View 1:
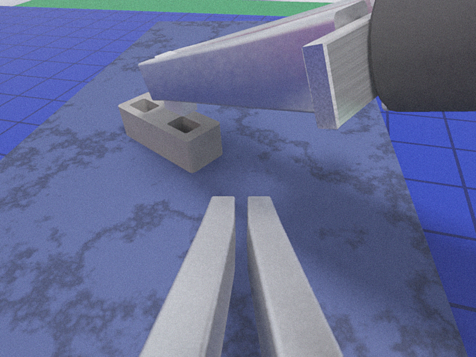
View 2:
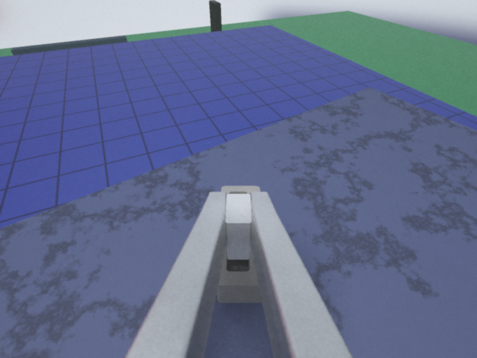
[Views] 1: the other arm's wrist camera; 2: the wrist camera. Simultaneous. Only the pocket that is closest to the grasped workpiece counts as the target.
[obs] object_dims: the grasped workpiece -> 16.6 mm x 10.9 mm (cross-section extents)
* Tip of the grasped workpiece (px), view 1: [181, 108]
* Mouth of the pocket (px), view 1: [183, 124]
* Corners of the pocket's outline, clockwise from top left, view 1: [166, 123], [181, 115], [201, 125], [186, 133]
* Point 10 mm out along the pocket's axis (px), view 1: [181, 109]
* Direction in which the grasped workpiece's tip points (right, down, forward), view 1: [0.04, 0.77, 0.63]
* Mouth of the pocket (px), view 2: [238, 255]
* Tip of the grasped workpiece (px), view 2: [238, 244]
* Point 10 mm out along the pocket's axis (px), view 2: [238, 245]
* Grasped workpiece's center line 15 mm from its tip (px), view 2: [238, 227]
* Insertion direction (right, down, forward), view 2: [0.00, 0.73, 0.69]
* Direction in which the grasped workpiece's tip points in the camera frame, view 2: [0.00, 0.73, 0.68]
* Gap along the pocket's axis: 10.1 mm
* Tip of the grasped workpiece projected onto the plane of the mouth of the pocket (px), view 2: [238, 255]
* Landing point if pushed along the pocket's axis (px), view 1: [183, 124]
